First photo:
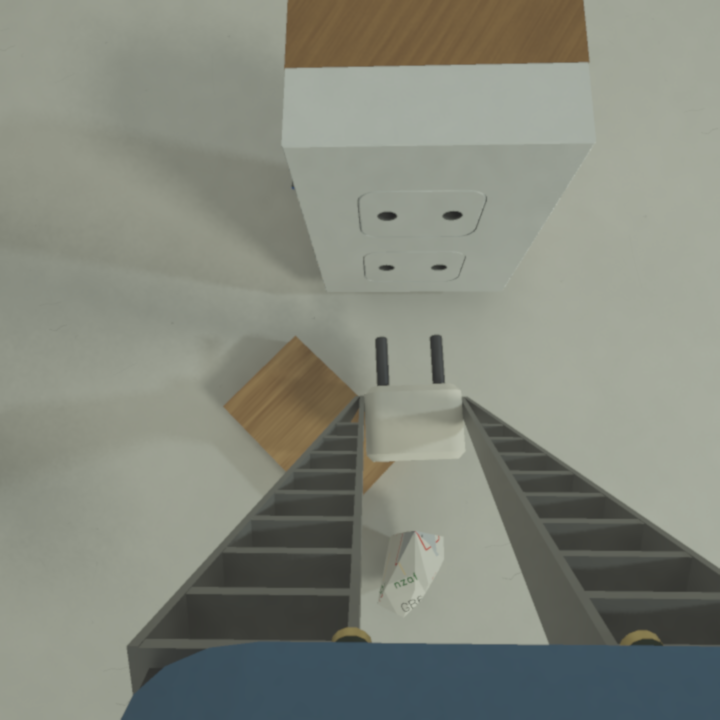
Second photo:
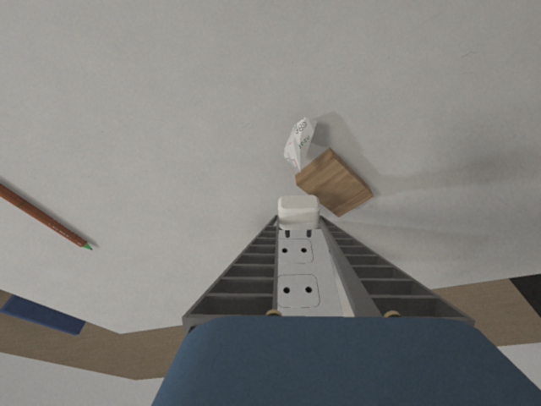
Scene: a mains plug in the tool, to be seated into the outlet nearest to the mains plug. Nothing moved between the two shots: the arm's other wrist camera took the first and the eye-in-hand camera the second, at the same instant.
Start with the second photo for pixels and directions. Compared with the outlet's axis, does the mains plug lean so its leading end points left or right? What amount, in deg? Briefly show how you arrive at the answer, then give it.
Leading end at (298, 236)
30 mm back along its center line: (298, 212)
If it were straight, that would be at (300, 213)
The difference has a component of 1.8 px left
At about 1.24 px/mm, that's 1.8 / 1.24 = 1.5 mm
Its tail end leans asin(1.5 / 30) = 3° that way, so its leading end points right
=> 3° right

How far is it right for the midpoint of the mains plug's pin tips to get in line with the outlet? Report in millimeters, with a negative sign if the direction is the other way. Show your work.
Leading end at (298, 236), outlet at (294, 250)
Gap along the axis ≈ 26.6 mm
Pushed straight in, it lands at (296, 252)
Its miss has a component of 2.4 px right
Scale that way ≈ 1.02 px/mm
Offset = 2.4 / 1.02 = 2.4 mm
=> -2.4
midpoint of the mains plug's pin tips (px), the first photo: (408, 336)
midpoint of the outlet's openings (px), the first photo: (412, 267)
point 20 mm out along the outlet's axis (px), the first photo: (413, 320)
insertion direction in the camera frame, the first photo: [0.01, -0.97, 0.22]
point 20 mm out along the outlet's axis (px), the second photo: (295, 238)
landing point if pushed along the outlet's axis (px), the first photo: (407, 264)
